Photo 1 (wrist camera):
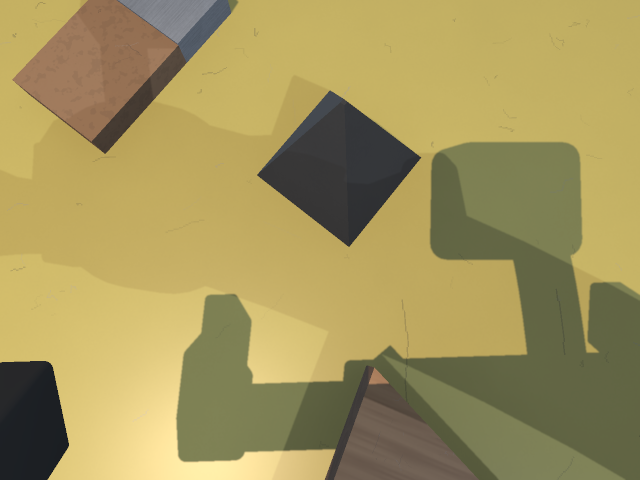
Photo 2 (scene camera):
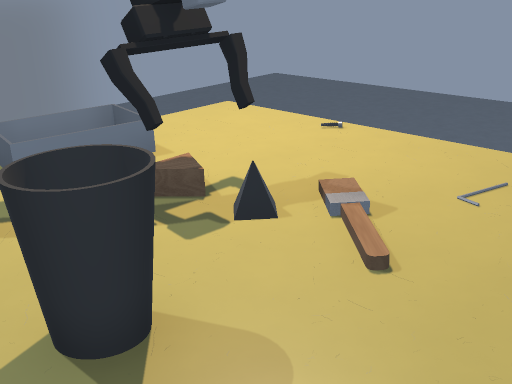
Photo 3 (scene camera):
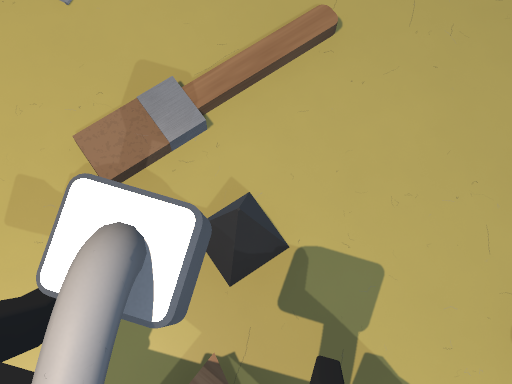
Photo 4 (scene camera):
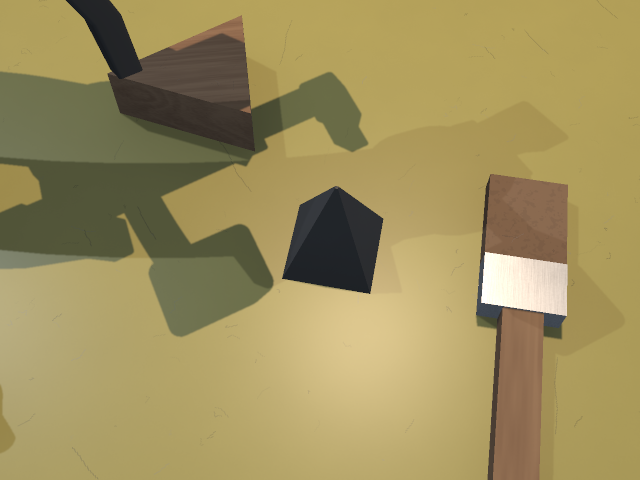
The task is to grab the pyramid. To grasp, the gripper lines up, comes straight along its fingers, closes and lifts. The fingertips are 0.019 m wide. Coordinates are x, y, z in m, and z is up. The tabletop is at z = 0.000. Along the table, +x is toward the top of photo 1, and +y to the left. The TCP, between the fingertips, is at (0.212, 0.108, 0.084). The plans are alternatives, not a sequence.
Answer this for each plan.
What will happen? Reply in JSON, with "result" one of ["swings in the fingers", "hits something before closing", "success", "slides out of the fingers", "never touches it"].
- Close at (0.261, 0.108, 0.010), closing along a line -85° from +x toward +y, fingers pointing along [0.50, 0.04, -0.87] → {"result": "slides out of the fingers"}
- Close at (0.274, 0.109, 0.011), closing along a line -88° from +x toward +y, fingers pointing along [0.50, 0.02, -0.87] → {"result": "slides out of the fingers"}
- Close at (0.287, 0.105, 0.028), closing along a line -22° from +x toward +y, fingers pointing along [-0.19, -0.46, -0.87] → {"result": "success"}
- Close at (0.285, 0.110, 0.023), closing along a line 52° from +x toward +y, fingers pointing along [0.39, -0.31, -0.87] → {"result": "success"}
